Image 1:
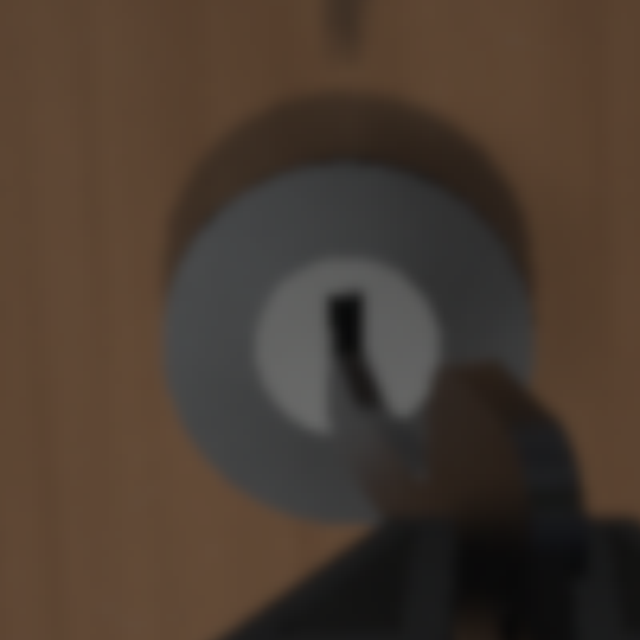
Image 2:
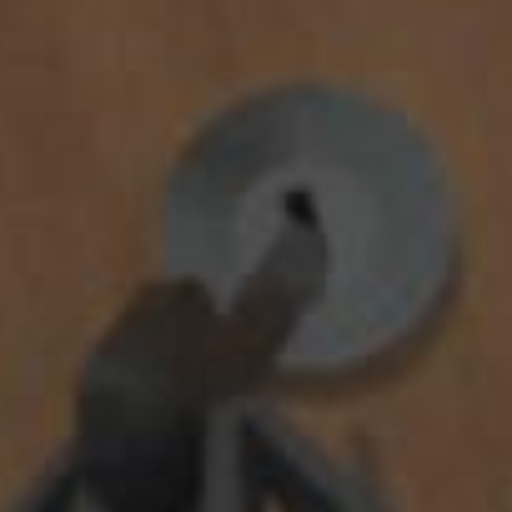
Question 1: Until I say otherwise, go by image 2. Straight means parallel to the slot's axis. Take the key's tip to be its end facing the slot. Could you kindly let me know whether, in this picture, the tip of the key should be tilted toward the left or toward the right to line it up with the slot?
The tip should be tilted toward the left.
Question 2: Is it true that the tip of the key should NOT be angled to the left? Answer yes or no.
no
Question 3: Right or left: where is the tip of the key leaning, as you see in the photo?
right
